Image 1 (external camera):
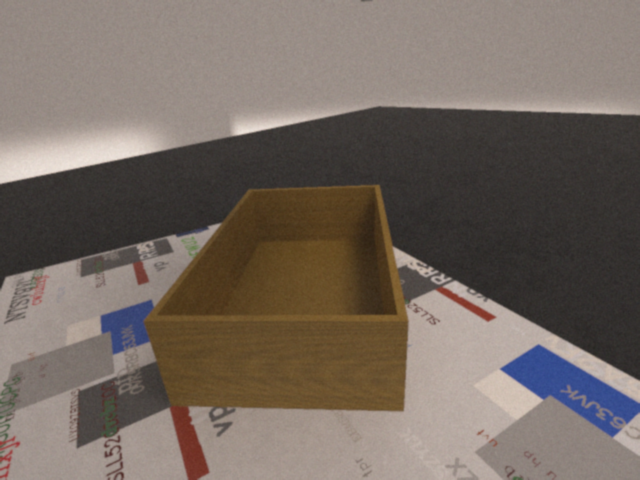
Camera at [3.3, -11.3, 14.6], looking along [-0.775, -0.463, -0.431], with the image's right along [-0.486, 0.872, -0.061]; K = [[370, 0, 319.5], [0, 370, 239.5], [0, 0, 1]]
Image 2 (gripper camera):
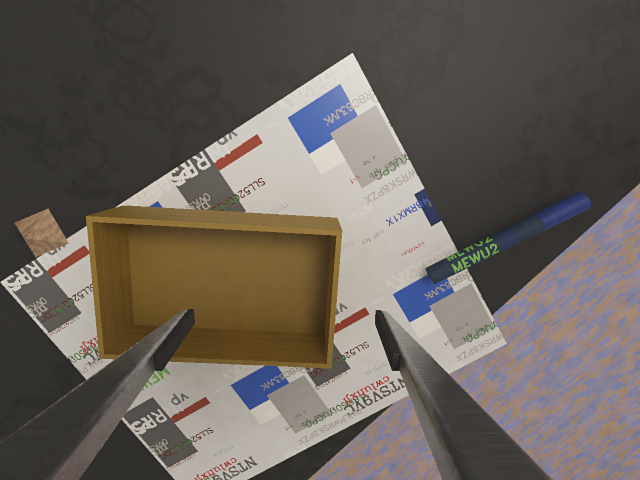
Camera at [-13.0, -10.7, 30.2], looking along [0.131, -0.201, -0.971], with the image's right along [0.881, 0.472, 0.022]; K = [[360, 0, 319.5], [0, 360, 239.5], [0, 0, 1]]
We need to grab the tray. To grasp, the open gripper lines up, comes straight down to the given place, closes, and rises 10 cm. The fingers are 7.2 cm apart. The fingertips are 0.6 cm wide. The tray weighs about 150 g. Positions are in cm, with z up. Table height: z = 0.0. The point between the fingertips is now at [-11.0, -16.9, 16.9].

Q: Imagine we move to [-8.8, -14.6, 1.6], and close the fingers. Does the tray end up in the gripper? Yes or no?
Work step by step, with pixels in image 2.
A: Open fingertips: [291, 220] and [380, 221]
Their height above the table: 1.6 cm
Way in: a finger hits the tray at [288, 232].
Answer: No
